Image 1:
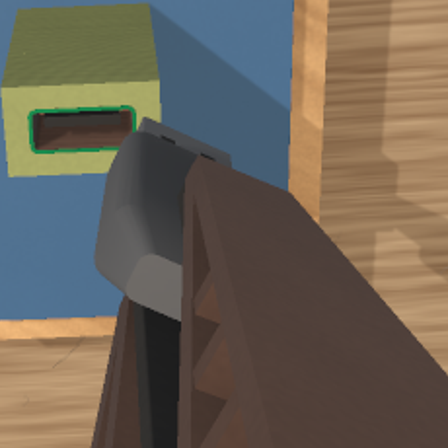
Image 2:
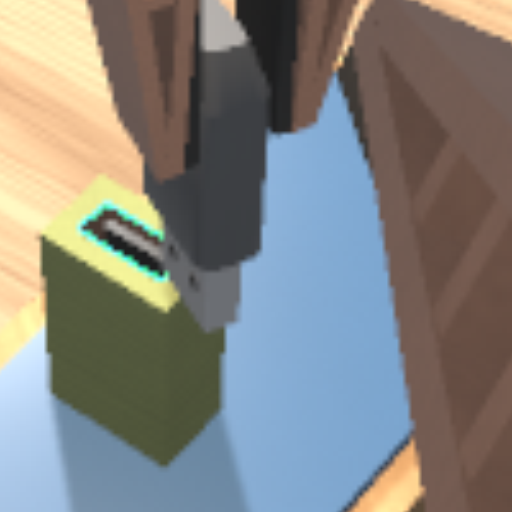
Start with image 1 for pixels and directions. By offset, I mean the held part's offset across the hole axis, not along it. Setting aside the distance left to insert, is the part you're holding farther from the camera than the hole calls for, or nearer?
Farther
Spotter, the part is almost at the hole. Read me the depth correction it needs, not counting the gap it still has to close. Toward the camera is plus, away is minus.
+3 mm
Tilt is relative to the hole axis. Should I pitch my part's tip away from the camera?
No.
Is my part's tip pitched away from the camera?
Yes.
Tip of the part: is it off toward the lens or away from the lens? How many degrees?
Away from the lens, 5°
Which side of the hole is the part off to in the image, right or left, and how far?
Right, 12 mm
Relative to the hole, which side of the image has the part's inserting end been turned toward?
Right
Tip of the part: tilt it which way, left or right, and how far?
3° to the left
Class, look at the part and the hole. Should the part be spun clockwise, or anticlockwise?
anticlockwise
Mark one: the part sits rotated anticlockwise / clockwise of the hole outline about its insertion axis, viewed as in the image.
clockwise
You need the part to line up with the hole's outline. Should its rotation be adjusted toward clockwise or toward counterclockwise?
It should be adjusted toward counterclockwise.
